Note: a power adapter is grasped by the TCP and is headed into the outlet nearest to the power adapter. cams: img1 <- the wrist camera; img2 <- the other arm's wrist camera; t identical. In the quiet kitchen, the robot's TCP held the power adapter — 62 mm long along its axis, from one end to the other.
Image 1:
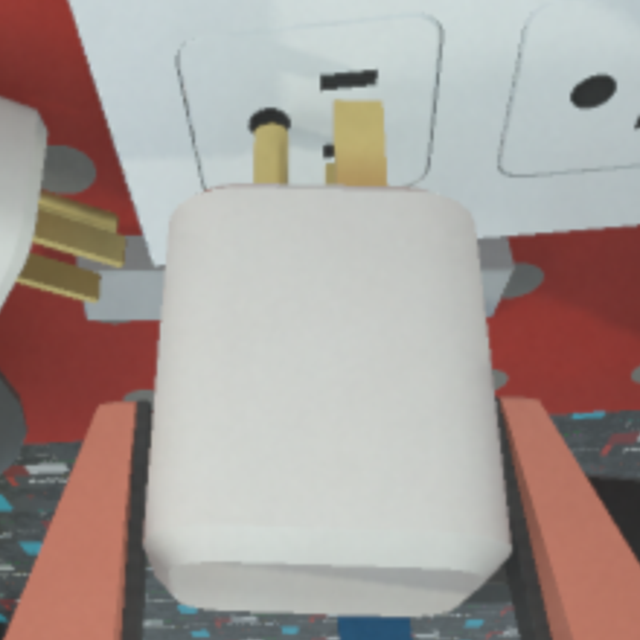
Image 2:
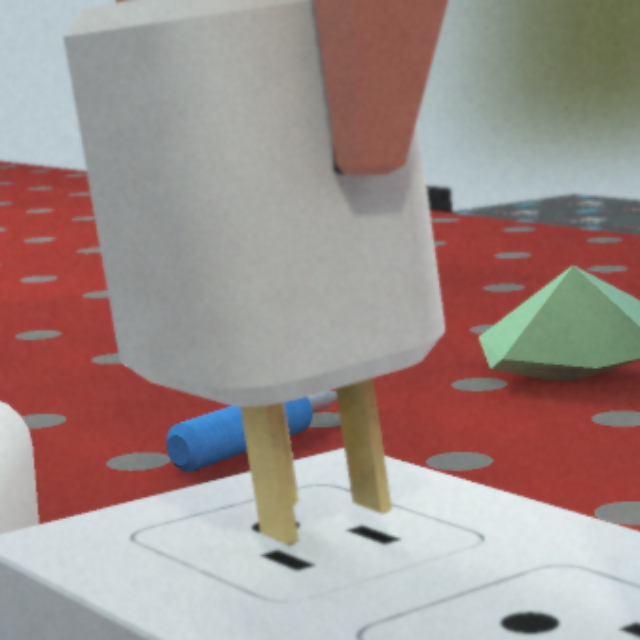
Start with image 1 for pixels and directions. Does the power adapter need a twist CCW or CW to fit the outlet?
It needs a 6° twist CCW.
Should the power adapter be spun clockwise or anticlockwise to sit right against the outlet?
anticlockwise
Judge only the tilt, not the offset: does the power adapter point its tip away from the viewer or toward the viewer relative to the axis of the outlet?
Toward
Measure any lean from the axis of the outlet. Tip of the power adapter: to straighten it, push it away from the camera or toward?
Away
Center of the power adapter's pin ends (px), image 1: x=314, y=134
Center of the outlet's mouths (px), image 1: x=311, y=120
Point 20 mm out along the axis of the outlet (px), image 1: x=321, y=232
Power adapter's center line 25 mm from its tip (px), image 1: x=316, y=291
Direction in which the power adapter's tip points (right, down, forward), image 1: [0.03, -0.89, 0.45]
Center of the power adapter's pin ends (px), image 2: x=304, y=515
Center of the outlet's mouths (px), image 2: x=304, y=537
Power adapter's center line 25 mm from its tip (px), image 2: x=273, y=310
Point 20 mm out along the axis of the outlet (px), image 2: x=296, y=373
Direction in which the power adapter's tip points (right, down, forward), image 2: [0.14, 0.97, 0.20]
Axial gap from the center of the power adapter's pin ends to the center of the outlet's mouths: 2.7 mm
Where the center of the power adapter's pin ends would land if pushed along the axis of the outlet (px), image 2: x=305, y=537
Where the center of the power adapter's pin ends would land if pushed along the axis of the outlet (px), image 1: x=313, y=119
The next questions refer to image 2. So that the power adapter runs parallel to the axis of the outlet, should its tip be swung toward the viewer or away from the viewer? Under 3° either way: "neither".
neither
